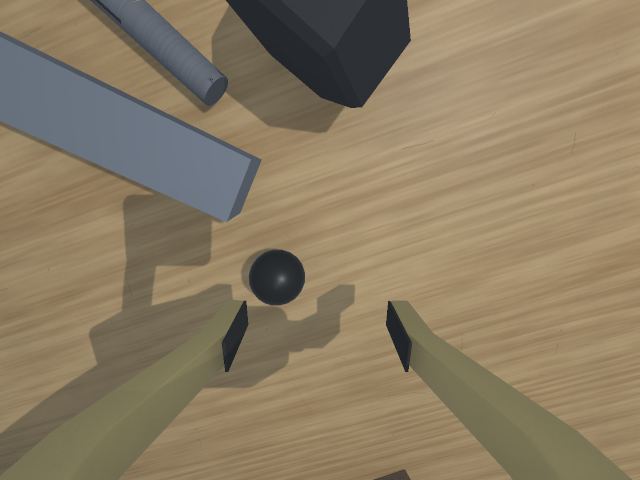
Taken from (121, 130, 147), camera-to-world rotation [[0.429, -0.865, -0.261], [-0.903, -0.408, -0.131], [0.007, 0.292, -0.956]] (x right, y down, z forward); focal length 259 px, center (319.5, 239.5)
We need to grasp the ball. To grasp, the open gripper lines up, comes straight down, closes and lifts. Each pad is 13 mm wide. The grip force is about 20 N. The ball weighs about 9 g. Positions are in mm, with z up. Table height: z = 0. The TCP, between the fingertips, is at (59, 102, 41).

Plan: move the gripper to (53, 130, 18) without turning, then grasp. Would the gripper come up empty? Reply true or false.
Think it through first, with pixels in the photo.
Open fingertips: (206, 277) and (326, 278)
Their height above the table: 18 mm
Way in: clear.
The fingers overlap it by 13 mm from their tips.
Width at the pads: 29 mm
Once gripped, the pads press on it about 10° from head-on.
Weight: about 9 g
Center of mass: (277, 277), 1 mm horizontally from the middle of where it's gripped
The pads can hold that.
Answer: false
